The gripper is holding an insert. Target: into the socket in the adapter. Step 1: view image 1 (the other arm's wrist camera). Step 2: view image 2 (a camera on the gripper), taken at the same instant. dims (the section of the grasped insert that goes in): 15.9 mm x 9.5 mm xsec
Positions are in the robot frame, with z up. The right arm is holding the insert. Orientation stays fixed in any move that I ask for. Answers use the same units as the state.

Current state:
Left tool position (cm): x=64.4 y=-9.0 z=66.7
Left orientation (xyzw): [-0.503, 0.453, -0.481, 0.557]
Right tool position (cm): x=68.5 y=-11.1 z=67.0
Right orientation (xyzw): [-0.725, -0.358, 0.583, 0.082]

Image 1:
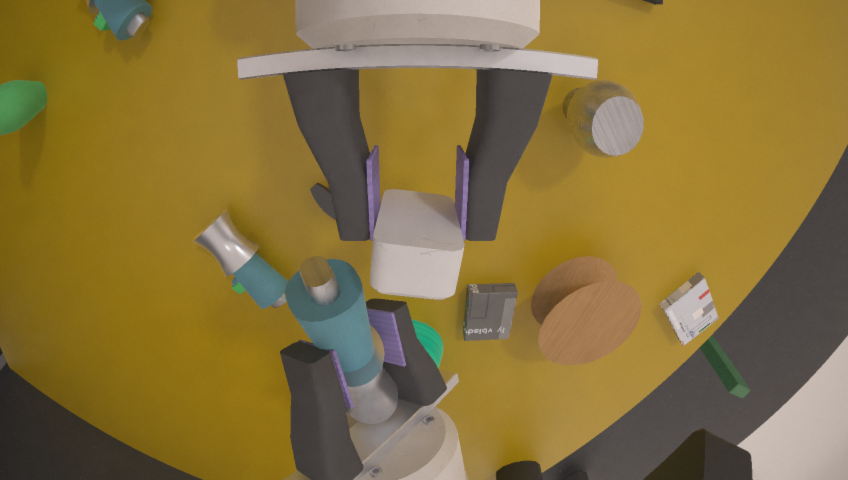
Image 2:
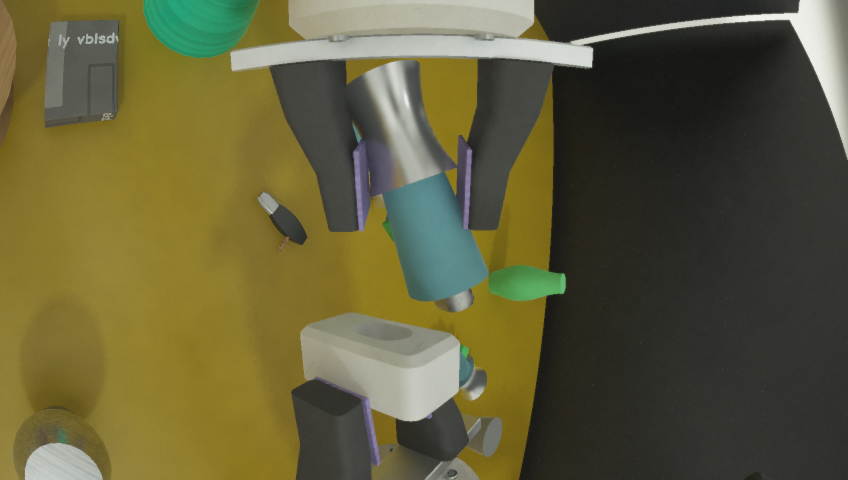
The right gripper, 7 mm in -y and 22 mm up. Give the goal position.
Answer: x=68.5 y=-11.8 z=69.2
